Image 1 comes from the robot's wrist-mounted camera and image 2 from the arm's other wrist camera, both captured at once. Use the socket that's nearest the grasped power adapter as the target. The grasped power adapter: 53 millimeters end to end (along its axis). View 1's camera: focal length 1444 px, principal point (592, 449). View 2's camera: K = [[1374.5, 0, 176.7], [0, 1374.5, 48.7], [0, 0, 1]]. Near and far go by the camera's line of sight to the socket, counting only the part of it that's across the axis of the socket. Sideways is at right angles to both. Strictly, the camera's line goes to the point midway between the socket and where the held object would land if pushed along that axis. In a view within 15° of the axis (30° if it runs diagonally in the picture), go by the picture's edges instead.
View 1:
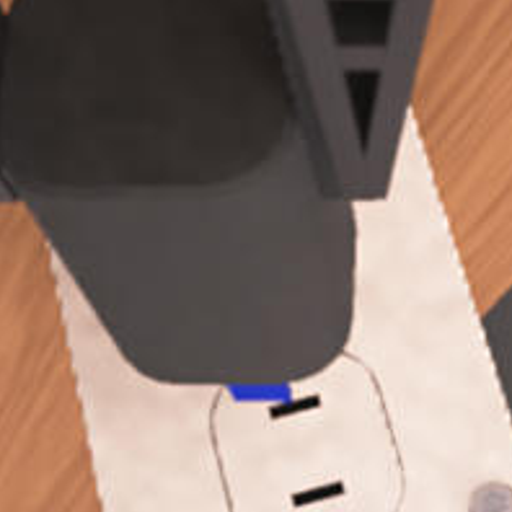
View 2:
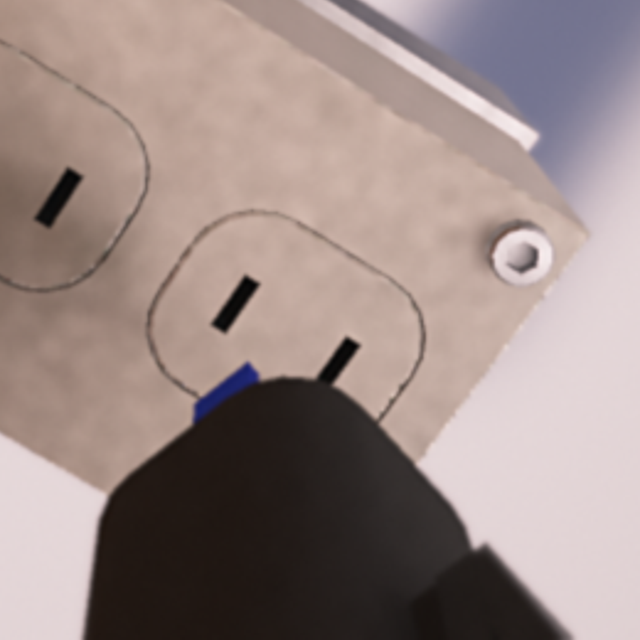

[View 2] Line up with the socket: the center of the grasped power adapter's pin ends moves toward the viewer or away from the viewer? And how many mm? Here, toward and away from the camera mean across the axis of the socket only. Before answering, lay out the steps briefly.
View 2: tip at (272, 436), socket at (285, 335)
View 1: tip at (267, 346), socket at (306, 450)
Let g be the gap along the axis, d the offset away from view 2's camera, and s the offset to the right in view 2
s ≈ -2.4 mm
In view 2 it looks 8.5 mm out along the axis: 0.42 g + 0.91 d + 0.02 s = 8.5
In view 1 it looks 12.6 mm out along the axis: 0.4 g - 0.51 d - 0.76 s = 12.6
Solving: g = 24.5 mm, d = -1.9 mm
=> 1.9 mm away
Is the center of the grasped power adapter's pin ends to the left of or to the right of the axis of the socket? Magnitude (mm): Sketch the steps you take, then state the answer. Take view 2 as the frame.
Tip at (272, 436), socket at (285, 335)
Gap along the axis ≈ 24.5 mm
Pushed straight in, it lands at (260, 320)
Its miss has a component of 23.1 px to the left
Scale that way ≈ 9.5 px/mm
Offset = 23.1 / 9.5 = 2.4 mm
=> 2.4 mm left
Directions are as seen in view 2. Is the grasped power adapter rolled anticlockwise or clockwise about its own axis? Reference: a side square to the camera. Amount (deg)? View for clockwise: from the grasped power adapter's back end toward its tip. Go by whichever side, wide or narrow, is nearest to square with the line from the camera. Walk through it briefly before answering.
Across its tip, its midline runs from (245, 457) to (300, 415)
Square to the camera, that would run from (237, 439) to (308, 433)
So it's rolled about 35° anticlockwise
=> 35 degrees anticlockwise
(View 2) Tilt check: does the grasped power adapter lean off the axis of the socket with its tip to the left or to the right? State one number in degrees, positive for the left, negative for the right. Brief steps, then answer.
Tip at (272, 436)
20 mm back along its center line: (286, 574)
If it were straight, that would be at (287, 572)
The difference has a component of 1.2 px to the left
At about 13.57 px/mm, that's 1.2 / 13.57 = 0.1 mm
Its back end leans asin(0.1 / 20) = 0° that way
=> 0
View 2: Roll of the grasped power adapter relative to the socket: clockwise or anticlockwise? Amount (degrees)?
16 degrees clockwise
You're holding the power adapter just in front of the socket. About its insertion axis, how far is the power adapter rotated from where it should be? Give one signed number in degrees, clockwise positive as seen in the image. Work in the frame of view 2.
+16°
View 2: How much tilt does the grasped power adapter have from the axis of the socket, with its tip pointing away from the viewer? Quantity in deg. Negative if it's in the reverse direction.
0
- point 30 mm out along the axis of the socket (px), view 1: (266, 348)
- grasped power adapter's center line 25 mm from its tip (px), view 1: (221, 235)
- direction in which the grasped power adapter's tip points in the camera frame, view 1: [-0.03, 0.37, 0.93]
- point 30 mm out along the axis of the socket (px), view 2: (307, 487)
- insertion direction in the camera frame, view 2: [0.02, -0.22, 0.97]
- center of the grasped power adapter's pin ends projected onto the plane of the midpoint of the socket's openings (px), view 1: (300, 428)
